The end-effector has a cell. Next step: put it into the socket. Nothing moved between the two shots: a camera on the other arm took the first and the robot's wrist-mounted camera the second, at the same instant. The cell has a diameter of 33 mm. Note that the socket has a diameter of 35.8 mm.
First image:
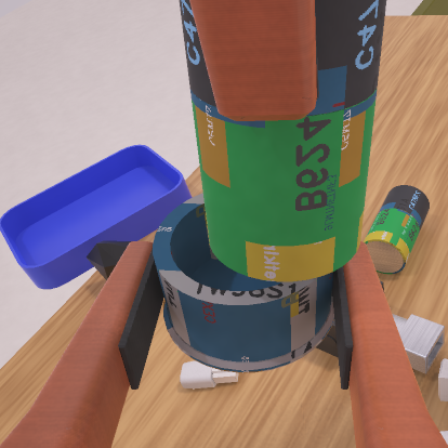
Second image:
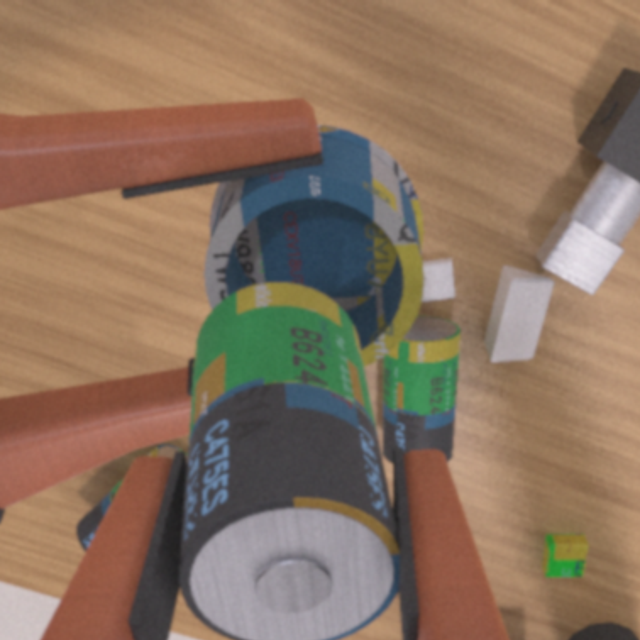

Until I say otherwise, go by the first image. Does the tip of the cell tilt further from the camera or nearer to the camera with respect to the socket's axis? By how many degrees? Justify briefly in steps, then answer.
If it were straight, the cell would be seen about 50° from end-on
It's seen about 55° from end-on
Its back end leans 55 - 50 = 5° further from the camera, so its tip points nearer to the camera
Answer: 5° nearer

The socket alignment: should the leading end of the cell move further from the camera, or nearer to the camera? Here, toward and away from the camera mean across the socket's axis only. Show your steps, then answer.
The first image: tip at (284, 234), socket at (244, 237)
The second image: tip at (278, 356), socket at (314, 285)
Let g be the gap along the axis, d the offset away from the first image's camera, and s the offset to the right in the first image
s ≈ 9.2 mm
In the first image it looks 0.0 mm out along the axis: 0.76 g + 0.65 d - 0.03 s = 0.0
In the second image it looks -6.7 mm across the axis (right is positive): 0.96 d + 0.28 s = -6.7
Solving: g = 8.6 mm, d = -9.7 mm
Answer: further

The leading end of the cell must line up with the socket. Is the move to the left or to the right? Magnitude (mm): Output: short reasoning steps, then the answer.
Tip at (284, 234), socket at (244, 237)
Gap along the axis ≈ 8.6 mm
Pushed straight in, it lands at (285, 262)
Its miss has a component of 39.2 px to the right
Scale that way ≈ 4.25 px/mm
Offset = 39.2 / 4.25 = 9.2 mm
Answer: 9.2 mm left
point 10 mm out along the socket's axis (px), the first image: (241, 204)
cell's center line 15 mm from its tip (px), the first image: (284, 172)
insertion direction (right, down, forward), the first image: [0.01, 0.70, 0.72]
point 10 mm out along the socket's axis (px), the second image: (313, 311)
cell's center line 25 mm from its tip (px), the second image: (283, 432)
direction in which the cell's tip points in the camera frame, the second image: [-0.11, -0.67, 0.73]
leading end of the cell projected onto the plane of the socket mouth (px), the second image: (280, 333)

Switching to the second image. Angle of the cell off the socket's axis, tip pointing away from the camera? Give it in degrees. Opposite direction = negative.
1

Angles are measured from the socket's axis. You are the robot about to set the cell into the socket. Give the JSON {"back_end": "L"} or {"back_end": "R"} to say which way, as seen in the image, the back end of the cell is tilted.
{"back_end": "R"}

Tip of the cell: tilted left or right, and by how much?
Left by 5°
